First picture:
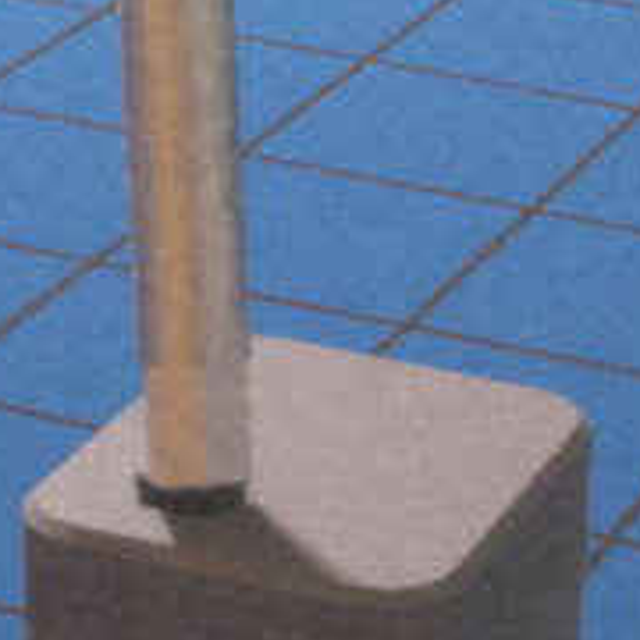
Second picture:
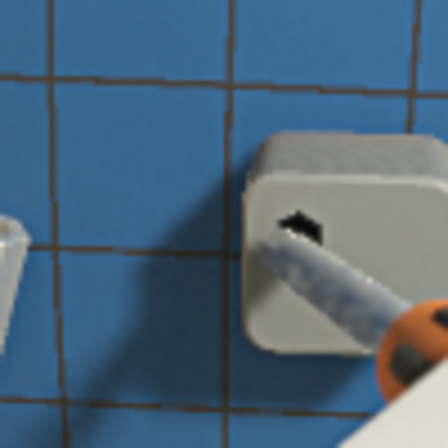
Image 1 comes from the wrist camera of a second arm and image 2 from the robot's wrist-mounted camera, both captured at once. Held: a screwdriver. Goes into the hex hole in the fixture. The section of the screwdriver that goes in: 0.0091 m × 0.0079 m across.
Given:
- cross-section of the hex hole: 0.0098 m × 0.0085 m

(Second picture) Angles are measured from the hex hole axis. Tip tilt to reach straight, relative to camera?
14° toward the camera.

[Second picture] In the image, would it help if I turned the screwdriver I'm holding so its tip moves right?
Yes

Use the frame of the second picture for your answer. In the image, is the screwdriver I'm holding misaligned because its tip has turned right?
No

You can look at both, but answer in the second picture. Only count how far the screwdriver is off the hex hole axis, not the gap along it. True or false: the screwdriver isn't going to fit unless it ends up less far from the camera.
True

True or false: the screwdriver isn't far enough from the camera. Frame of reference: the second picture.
False

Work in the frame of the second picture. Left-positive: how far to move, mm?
-2.6 mm

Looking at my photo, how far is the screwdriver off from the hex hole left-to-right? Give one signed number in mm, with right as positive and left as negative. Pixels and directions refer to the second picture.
-2.6 mm

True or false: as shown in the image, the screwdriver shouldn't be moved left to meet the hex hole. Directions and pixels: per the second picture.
True
